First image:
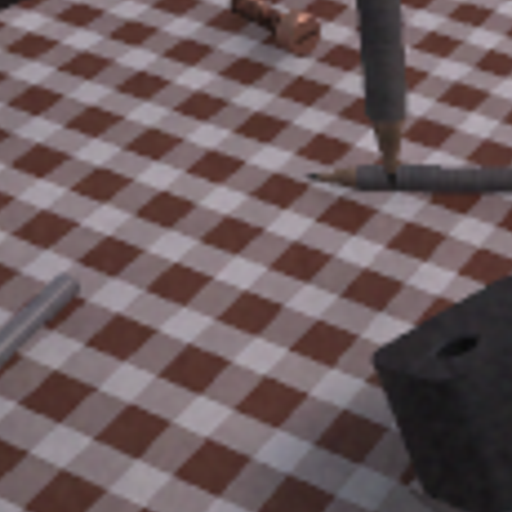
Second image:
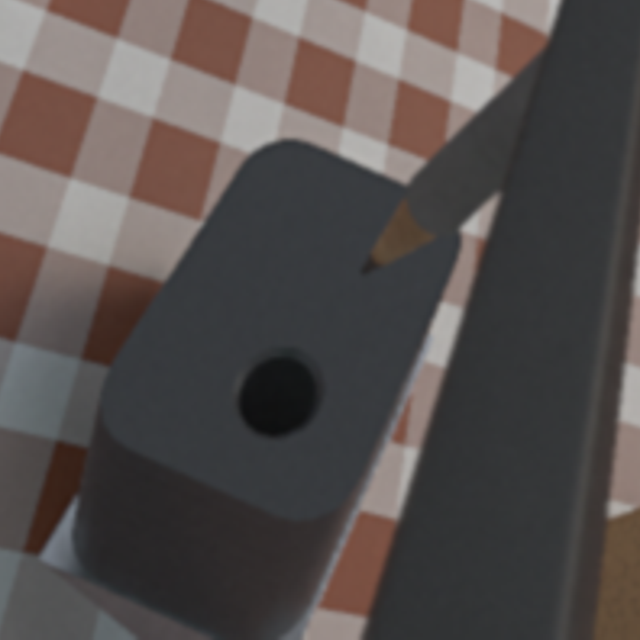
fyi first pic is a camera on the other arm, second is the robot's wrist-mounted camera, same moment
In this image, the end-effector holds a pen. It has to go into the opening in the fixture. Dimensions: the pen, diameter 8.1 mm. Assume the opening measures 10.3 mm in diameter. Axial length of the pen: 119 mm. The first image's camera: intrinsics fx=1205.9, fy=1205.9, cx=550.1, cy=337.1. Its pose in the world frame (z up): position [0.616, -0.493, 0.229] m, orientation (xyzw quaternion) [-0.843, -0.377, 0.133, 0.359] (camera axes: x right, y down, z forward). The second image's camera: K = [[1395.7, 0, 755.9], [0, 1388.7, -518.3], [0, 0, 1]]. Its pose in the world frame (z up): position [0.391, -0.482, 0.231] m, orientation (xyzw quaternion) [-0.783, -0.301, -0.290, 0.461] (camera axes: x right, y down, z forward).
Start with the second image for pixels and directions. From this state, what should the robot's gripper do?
Tilt the pen's rear end 19.6 degrees to the left and 3.3 degrees toward the viewer, pivoting on its leading end. Move the pen 5.3 mm to the left and 5.6 mm away from the viewer. Then slide it straight in.
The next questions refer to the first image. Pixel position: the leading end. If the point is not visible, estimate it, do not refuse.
(392, 188)
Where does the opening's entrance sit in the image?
(455, 345)
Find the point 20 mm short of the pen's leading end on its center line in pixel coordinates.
(385, 93)
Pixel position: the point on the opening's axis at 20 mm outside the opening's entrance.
(425, 262)
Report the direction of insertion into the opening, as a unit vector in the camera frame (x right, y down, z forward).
[0.29, 0.88, 0.38]
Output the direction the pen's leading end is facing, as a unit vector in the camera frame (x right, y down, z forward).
[-0.01, 0.83, 0.55]
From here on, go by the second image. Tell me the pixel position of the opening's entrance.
(278, 392)
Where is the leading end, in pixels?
(363, 272)
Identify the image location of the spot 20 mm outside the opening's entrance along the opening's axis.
(306, 307)
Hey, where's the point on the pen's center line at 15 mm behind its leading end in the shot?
(432, 205)
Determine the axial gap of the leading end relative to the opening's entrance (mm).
39.2
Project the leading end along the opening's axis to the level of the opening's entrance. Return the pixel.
(303, 445)
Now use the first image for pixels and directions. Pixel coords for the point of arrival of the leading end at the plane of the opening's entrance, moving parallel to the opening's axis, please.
(454, 359)
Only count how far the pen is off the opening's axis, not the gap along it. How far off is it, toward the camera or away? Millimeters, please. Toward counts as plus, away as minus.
+7.6 mm
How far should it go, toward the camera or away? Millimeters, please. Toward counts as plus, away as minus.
-7.6 mm
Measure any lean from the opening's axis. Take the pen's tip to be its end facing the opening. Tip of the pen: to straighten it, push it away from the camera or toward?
Toward
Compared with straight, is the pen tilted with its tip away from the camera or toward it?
It's tilted with its tip away from the camera.
